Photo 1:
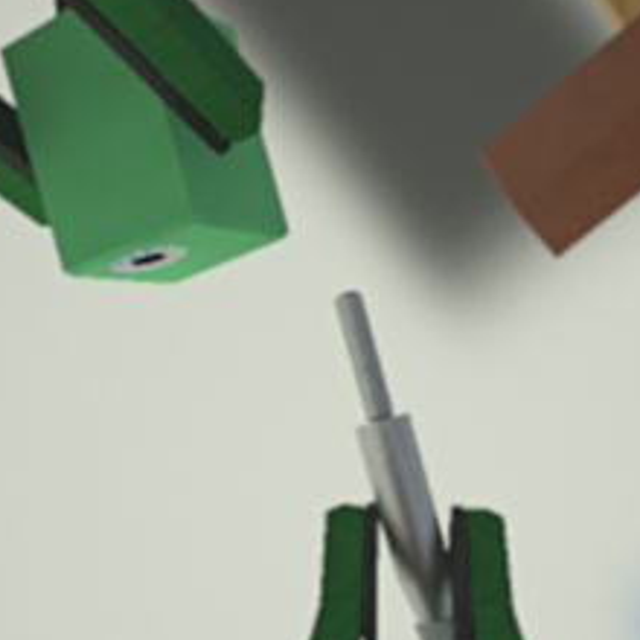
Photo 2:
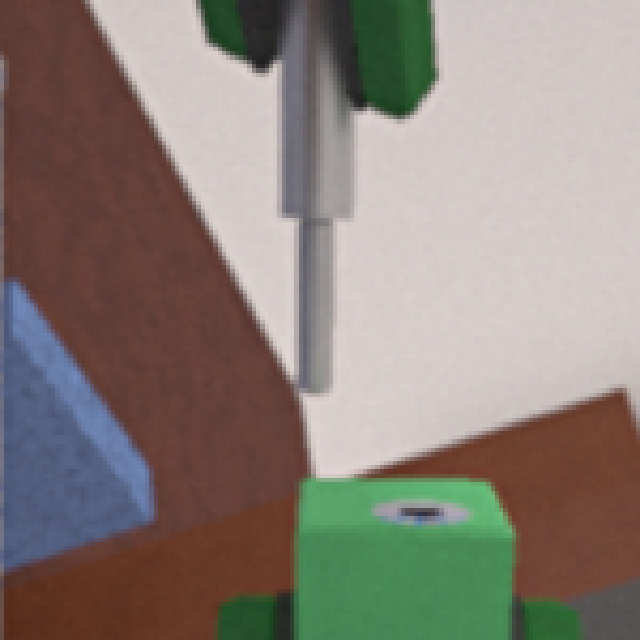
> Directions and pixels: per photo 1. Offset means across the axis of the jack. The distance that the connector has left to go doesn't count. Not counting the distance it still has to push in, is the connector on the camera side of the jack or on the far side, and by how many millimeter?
On the far side, 20 mm.
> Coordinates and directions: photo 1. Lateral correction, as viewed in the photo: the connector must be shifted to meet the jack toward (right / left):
Left
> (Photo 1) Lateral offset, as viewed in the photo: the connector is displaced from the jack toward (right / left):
Right
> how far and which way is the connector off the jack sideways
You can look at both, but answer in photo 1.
23 mm right
